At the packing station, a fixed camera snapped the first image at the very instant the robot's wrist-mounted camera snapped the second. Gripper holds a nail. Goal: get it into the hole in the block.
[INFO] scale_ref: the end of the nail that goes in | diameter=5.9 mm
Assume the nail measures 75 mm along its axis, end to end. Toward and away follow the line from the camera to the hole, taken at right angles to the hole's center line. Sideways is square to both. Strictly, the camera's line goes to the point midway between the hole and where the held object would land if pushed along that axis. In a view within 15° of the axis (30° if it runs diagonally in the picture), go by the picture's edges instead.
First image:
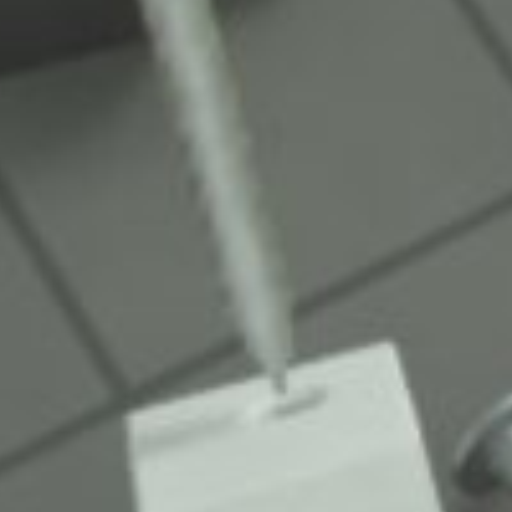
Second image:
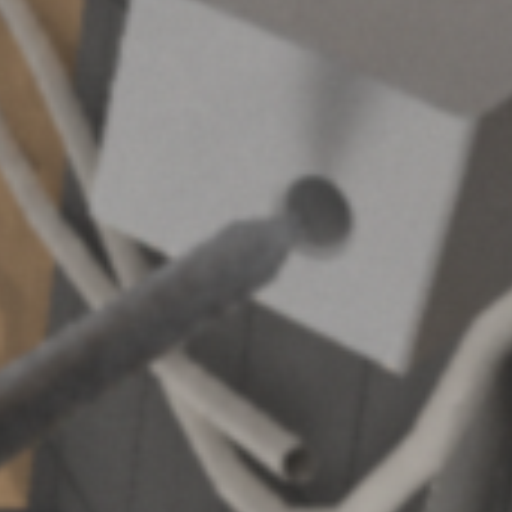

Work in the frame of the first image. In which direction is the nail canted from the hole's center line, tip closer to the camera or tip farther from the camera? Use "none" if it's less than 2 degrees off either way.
none
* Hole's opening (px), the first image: (286, 404)
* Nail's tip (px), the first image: (282, 394)
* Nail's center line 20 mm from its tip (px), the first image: (225, 185)
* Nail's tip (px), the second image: (304, 217)
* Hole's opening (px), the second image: (313, 215)
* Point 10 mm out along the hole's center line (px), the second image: (250, 256)
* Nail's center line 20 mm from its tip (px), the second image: (174, 303)
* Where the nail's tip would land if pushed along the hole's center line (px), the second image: (311, 213)
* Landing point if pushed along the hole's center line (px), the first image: (285, 405)
